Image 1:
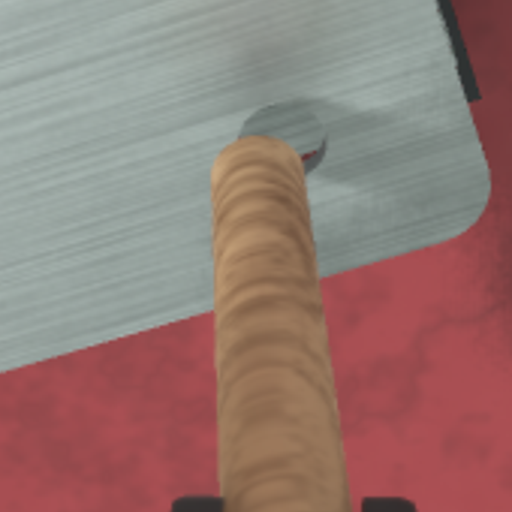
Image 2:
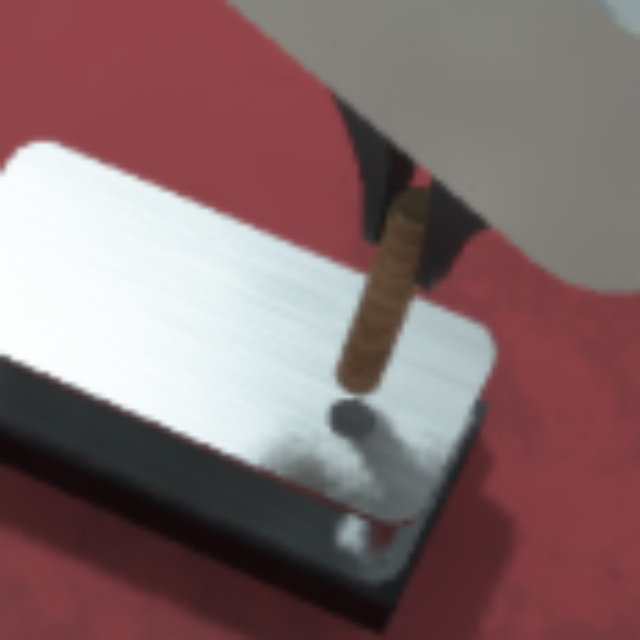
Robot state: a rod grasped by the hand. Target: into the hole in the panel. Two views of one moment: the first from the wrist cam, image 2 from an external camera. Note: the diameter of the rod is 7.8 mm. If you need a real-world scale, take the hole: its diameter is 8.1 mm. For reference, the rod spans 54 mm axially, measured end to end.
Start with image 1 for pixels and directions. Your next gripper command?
Swing the rod's back end 2.2° to the left, pivoting on its leading end. Shift the rod 2 mm to the right and 2 mm further from the camera. Then push it straight in.
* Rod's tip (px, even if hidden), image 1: (257, 173)
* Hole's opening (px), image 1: (282, 143)
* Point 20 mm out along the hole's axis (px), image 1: (288, 277)
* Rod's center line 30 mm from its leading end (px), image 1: (278, 421)
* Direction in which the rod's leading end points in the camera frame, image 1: [-0.07, -0.39, 0.92]
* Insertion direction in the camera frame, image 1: [-0.03, -0.39, 0.92]
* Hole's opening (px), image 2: (351, 419)
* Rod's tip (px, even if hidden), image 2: (357, 376)
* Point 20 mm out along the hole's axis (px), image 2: (368, 360)
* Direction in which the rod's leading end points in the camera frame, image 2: [-0.06, 0.49, 0.87]
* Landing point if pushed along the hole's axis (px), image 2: (350, 401)
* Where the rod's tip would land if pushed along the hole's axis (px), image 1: (256, 120)

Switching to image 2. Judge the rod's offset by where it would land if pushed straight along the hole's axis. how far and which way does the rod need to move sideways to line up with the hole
1 mm right

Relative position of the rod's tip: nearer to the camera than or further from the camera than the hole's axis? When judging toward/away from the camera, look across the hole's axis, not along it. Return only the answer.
Further

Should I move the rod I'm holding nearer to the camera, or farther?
I should move it nearer.

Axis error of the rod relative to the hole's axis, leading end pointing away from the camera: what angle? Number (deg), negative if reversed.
0.7
